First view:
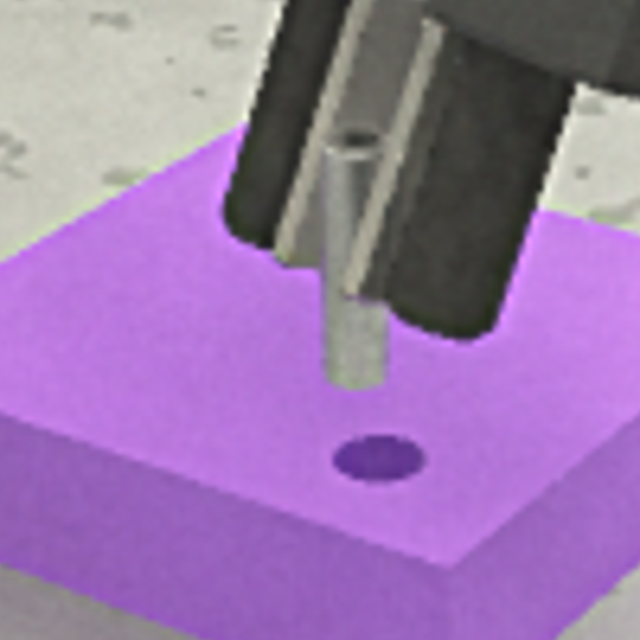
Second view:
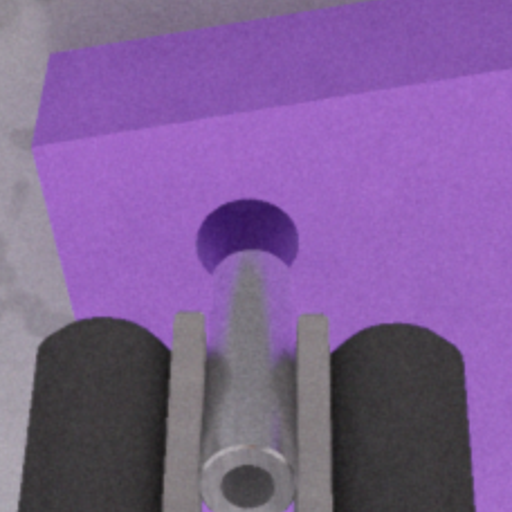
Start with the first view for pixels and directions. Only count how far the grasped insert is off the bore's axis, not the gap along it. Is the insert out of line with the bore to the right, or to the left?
left

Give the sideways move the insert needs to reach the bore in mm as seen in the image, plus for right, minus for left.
+2 mm

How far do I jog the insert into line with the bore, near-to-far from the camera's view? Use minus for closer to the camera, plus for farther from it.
+2 mm

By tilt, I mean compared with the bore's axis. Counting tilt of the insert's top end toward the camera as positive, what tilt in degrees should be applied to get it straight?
-2°

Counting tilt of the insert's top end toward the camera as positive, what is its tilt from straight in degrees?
2°
